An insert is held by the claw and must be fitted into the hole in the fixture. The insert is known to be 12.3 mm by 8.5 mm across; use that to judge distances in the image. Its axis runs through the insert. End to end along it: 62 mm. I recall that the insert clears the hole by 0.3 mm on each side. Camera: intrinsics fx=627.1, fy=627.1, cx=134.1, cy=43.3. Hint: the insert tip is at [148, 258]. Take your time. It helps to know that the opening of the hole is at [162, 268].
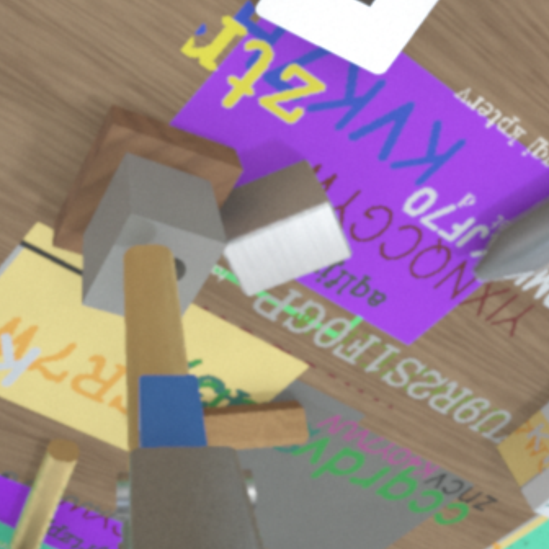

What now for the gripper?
Twist the insert 24° clockwise, as seen from its back end. Move the insert 3.2 mm right and 9.9 mm to the far side. Then guide it straight in.
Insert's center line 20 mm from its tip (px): [153, 323]
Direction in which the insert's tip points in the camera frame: [-0.04, -0.38, 0.93]
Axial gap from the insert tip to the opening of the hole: 6.6 mm
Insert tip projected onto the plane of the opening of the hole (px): [146, 240]
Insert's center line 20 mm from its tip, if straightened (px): [155, 325]
